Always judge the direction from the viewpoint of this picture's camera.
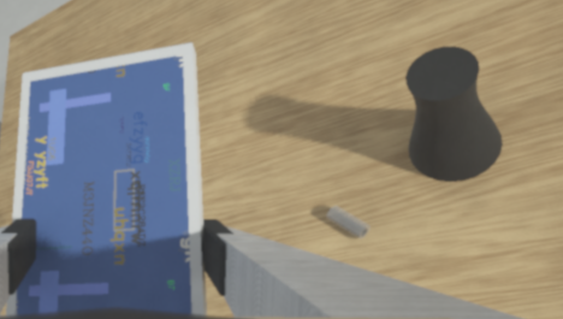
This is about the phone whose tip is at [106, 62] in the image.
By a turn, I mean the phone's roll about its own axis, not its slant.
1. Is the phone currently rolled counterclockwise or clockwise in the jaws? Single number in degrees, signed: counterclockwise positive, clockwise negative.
+18
